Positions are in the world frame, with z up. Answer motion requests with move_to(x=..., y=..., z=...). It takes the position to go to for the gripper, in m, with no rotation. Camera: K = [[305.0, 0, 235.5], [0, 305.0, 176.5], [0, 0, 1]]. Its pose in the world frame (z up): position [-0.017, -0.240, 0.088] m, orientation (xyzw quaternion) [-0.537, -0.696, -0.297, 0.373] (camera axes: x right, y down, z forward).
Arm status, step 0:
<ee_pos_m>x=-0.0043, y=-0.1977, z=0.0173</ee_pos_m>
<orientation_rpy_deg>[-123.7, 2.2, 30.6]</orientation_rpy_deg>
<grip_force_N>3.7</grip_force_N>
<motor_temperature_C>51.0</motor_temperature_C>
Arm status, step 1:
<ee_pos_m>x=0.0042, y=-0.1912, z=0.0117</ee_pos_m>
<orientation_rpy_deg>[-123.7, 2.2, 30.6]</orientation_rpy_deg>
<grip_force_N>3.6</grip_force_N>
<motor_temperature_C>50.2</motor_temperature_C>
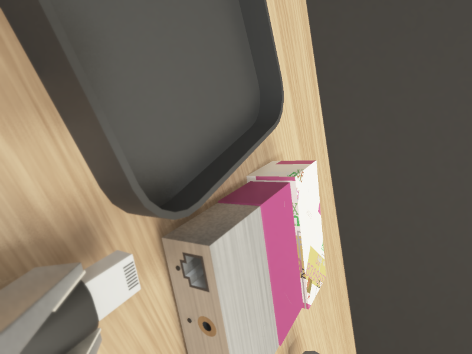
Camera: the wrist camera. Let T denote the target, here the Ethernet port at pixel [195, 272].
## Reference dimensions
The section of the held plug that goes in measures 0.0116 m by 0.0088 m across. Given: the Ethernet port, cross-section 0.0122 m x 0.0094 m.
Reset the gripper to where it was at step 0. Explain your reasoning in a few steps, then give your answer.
Now at x=0.0042, y=-0.1912, z=0.0117
Move by x=-0.0085, y=-0.0065, z=0.0056
x: 0.0042 - 0.0085 = -0.0043
y: -0.1912 - 0.0065 = -0.1977
z: 0.0117 + 0.0056 = 0.0173
Answer: move_to(x=-0.0043, y=-0.1977, z=0.0173)

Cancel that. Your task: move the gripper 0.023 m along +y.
move_to(x=0.0042, y=-0.1682, z=0.0117)

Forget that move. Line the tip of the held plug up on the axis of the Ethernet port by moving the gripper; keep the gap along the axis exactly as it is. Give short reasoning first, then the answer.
Now at x=0.0042, y=-0.1912, z=0.0117
Move by x=0.0123, y=0.0074, z=0.0032
x: 0.0042 + 0.0123 = 0.0165
y: -0.1912 + 0.0074 = -0.1838
z: 0.0117 + 0.0032 = 0.0149
Answer: move_to(x=0.0165, y=-0.1838, z=0.0149)
